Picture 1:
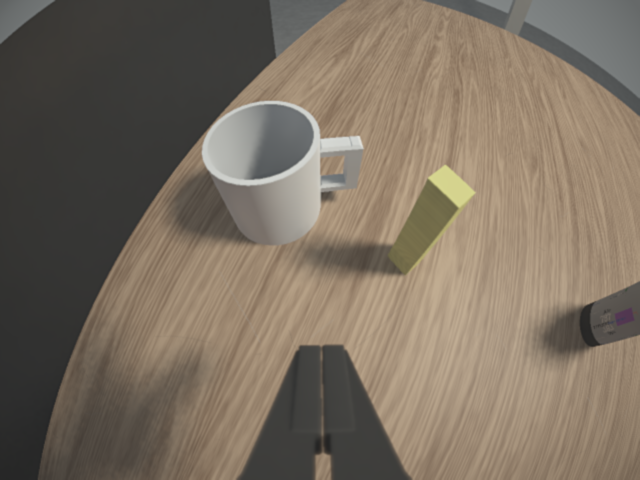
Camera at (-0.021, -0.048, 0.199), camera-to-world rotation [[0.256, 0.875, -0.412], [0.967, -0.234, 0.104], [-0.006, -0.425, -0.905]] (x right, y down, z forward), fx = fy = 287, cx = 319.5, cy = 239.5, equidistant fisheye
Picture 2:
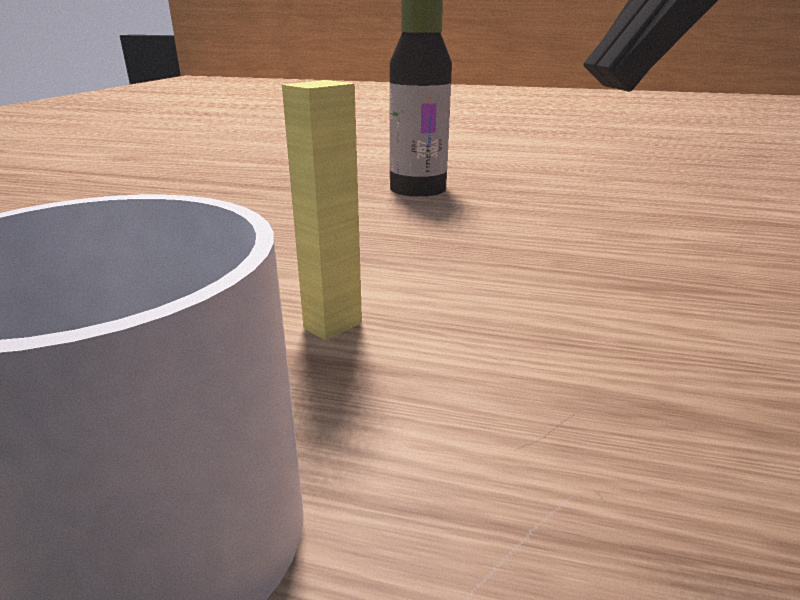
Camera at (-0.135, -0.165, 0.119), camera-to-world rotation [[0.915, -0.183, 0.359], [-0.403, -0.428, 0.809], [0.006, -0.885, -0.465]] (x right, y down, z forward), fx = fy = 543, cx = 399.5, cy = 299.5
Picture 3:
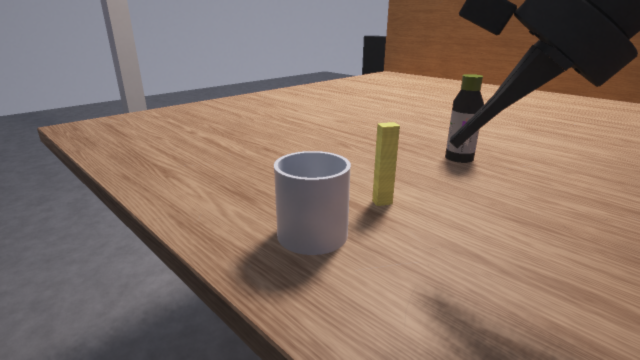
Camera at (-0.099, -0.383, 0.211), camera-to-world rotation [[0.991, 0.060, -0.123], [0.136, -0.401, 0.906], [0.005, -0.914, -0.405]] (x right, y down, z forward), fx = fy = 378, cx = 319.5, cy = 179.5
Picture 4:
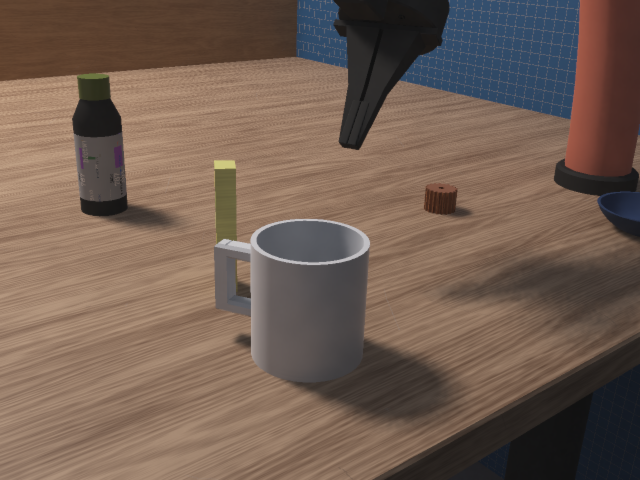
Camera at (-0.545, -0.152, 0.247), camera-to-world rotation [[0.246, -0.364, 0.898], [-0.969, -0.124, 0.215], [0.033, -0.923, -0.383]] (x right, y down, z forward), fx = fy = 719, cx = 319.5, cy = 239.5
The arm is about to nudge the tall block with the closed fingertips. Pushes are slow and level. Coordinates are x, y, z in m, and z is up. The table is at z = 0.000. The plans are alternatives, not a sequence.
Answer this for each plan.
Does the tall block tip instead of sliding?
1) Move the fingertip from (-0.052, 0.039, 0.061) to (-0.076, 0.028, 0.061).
Yes
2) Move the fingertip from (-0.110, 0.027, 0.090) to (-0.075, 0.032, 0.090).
Yes
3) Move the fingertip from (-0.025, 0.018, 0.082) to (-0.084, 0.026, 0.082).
Yes
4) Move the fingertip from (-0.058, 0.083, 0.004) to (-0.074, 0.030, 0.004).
No
